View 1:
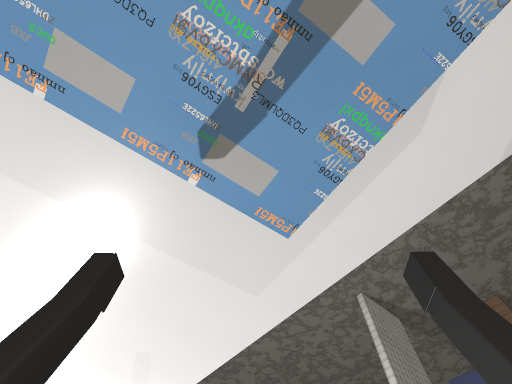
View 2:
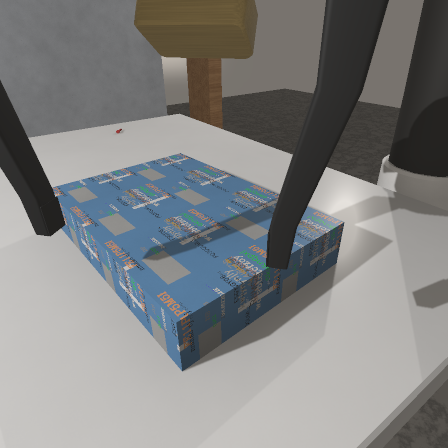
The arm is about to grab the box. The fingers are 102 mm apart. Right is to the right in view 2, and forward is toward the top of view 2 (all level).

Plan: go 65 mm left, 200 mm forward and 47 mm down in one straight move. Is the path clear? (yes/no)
no
